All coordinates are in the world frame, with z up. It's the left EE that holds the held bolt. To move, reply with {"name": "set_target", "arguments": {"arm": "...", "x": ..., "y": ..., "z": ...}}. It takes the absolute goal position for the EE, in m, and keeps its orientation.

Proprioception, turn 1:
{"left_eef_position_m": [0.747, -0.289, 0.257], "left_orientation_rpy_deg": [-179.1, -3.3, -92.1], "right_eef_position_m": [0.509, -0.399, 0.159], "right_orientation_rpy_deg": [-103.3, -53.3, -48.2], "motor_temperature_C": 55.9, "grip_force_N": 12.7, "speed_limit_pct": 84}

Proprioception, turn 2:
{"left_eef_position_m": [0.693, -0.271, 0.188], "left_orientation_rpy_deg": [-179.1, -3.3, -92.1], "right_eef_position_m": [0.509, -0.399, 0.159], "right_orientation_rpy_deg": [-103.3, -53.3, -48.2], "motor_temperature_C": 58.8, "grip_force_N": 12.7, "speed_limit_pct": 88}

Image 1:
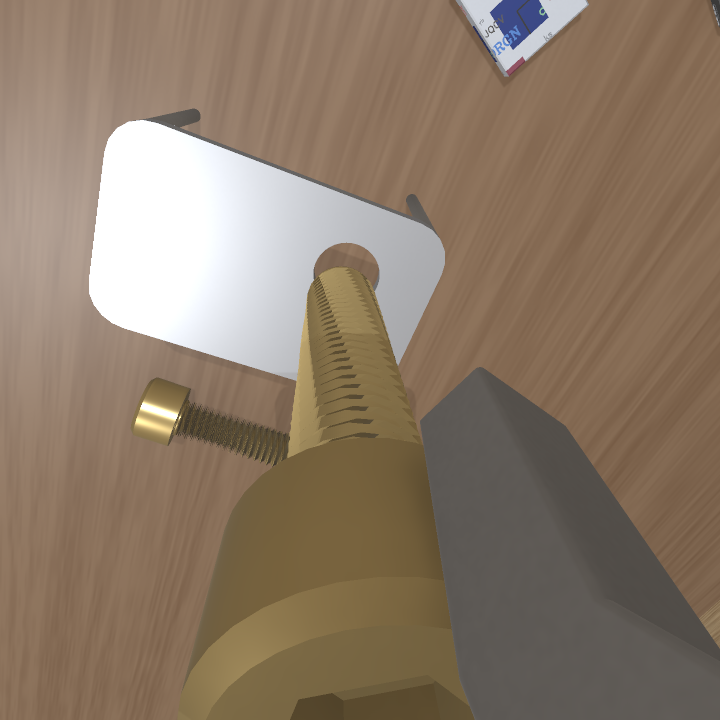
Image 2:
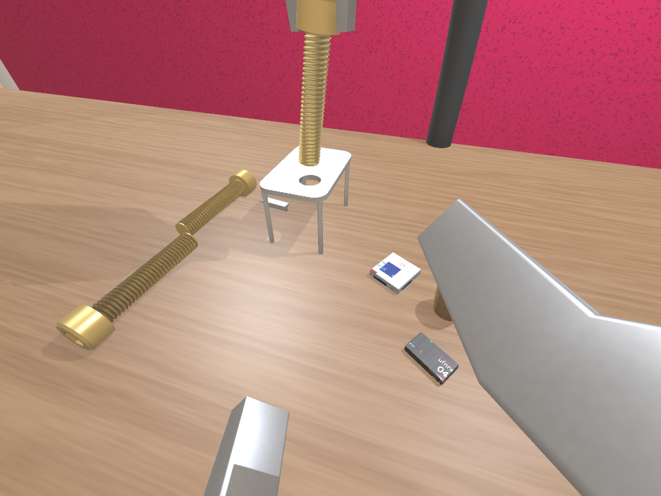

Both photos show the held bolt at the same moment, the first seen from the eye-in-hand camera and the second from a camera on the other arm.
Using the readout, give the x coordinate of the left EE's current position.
0.693
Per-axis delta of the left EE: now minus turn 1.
[-0.054, 0.018, -0.069]
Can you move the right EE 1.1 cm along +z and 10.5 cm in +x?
{"name": "set_target", "arguments": {"arm": "right", "x": 0.614, "y": -0.399, "z": 0.170}}
